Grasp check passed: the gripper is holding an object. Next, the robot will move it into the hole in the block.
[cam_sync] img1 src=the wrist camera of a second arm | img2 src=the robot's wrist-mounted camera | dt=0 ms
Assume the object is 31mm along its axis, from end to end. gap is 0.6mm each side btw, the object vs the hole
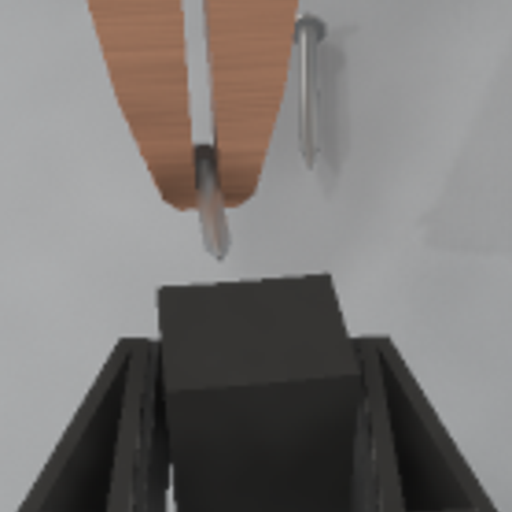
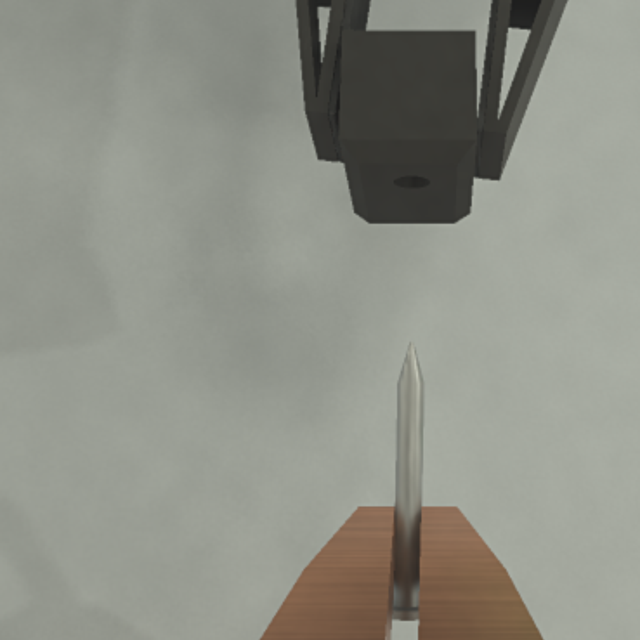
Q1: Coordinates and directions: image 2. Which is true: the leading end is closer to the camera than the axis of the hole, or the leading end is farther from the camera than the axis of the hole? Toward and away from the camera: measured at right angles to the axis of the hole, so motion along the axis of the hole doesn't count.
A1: Farther
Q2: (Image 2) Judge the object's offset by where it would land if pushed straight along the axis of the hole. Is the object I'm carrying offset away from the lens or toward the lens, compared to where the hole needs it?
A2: It's offset away from the lens.
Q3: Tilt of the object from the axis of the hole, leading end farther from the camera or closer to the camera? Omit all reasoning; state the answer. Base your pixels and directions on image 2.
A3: Closer
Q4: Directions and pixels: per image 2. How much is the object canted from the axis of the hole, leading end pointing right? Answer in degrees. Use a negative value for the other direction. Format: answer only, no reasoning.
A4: 0
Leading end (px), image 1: (220, 260)
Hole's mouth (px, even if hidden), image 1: (239, 335)
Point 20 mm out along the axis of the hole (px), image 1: (218, 217)
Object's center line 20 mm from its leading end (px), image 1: (208, 196)
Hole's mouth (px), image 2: (411, 182)
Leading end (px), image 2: (411, 342)
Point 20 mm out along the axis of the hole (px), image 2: (409, 346)
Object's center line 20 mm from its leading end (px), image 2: (408, 514)
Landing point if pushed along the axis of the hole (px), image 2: (413, 195)
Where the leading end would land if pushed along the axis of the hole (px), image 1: (239, 371)
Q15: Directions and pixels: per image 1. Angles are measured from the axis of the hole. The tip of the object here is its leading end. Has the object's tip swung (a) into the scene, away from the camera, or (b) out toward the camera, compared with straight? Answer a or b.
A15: b
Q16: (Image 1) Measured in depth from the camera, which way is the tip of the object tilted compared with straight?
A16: Toward the camera
